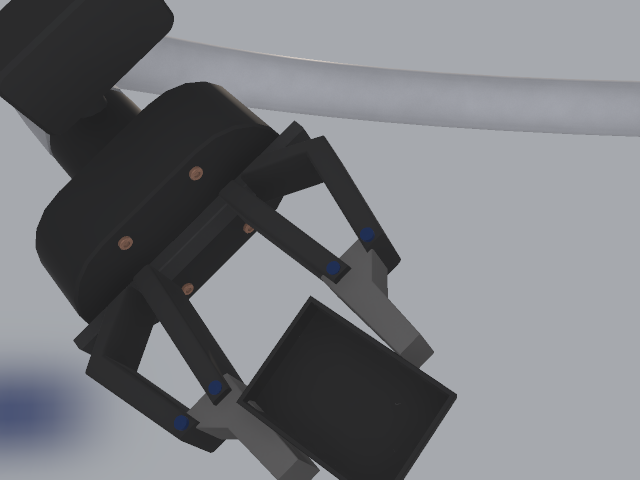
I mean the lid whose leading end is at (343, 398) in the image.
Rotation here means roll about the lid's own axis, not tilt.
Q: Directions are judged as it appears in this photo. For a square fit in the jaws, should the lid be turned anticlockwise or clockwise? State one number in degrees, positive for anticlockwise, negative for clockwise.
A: -10

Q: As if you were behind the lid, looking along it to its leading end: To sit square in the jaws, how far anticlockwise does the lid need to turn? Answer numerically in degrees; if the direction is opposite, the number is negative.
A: +10

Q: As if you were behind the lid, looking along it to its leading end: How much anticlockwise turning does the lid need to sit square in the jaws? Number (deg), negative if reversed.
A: +10
